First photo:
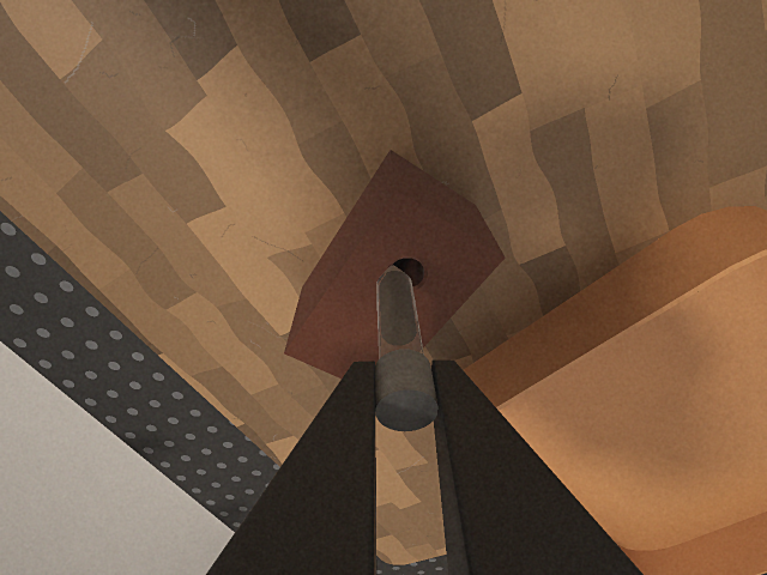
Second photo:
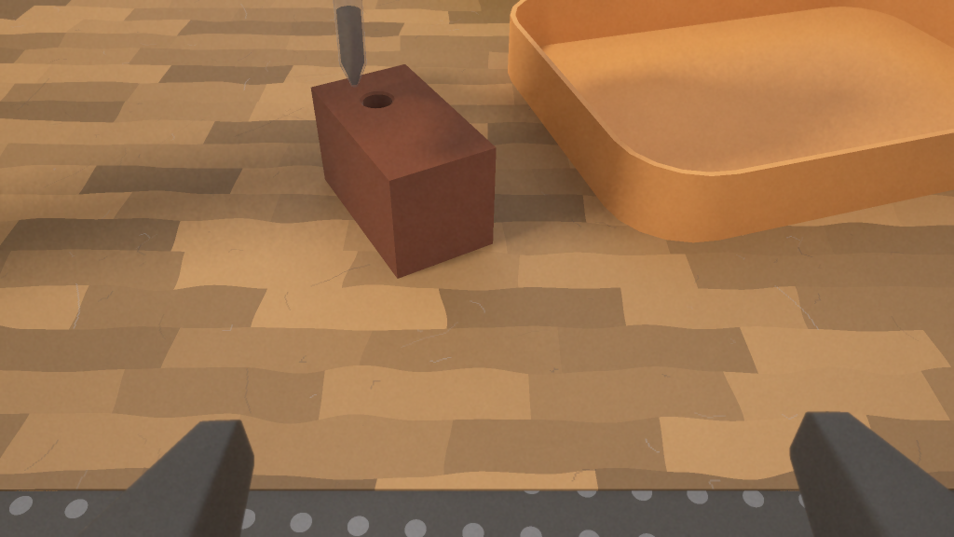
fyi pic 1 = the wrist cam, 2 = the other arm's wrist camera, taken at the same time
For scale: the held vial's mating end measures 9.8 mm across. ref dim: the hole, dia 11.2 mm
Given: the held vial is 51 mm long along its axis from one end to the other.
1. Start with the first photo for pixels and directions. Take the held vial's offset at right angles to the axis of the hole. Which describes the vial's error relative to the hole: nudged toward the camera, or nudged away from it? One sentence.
It's nudged toward the camera.

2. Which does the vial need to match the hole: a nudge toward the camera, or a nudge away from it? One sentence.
It needs a nudge away from the camera.

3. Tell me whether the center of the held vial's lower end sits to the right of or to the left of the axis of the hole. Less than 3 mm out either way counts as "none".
left

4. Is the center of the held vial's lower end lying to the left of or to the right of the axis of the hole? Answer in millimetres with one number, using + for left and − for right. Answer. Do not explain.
4.1

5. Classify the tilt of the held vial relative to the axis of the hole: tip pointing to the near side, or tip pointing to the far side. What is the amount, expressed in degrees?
1 degree to the near side

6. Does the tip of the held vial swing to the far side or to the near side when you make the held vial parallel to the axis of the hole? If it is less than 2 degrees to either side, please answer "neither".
neither

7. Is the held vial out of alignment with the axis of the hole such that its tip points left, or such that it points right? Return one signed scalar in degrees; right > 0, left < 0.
-1
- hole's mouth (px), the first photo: [406, 274]
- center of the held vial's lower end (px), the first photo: [392, 268]
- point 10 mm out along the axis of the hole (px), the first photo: [409, 292]
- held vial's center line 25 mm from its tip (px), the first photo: [398, 323]
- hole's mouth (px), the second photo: [377, 99]
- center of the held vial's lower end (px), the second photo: [354, 85]
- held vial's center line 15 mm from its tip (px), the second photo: [351, 47]
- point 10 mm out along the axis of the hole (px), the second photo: [374, 75]
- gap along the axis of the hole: 6.4 mm
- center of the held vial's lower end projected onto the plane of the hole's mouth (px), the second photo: [356, 101]
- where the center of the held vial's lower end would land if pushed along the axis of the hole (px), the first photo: [391, 258]

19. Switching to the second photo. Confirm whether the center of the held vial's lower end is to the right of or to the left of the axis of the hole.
left

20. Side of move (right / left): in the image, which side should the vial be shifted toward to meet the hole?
Right
